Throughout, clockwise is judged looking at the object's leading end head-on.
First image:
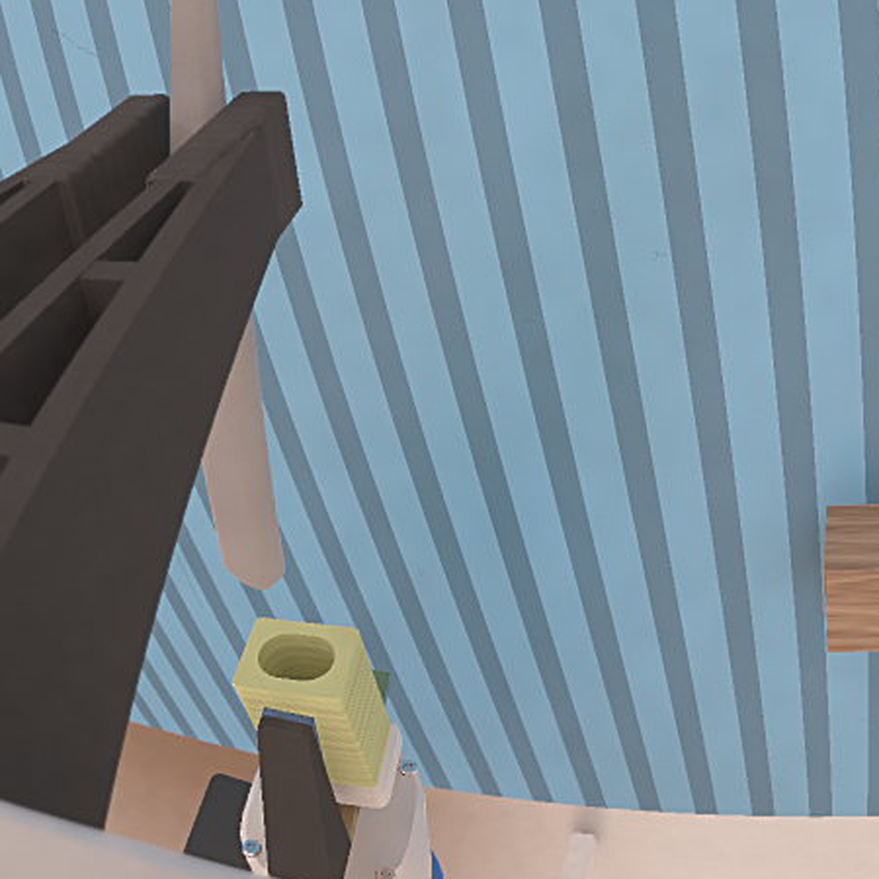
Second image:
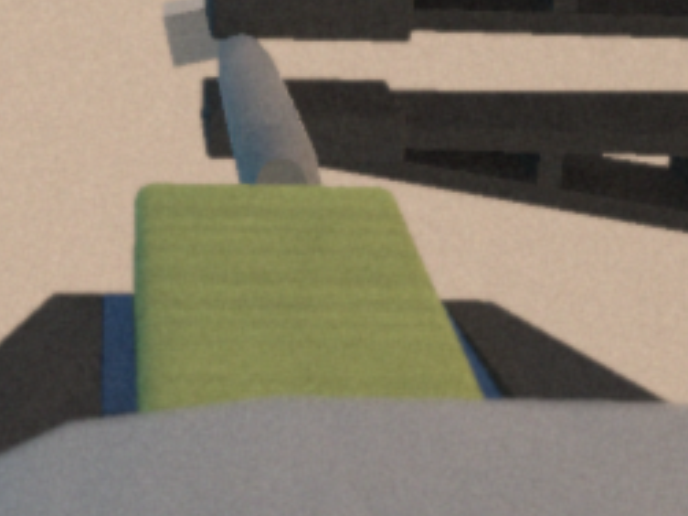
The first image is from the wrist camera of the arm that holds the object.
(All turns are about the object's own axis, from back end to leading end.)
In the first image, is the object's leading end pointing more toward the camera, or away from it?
away
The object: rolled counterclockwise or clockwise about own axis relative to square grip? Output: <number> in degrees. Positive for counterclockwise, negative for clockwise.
+14
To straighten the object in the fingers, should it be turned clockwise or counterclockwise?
clockwise
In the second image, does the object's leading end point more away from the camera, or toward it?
toward
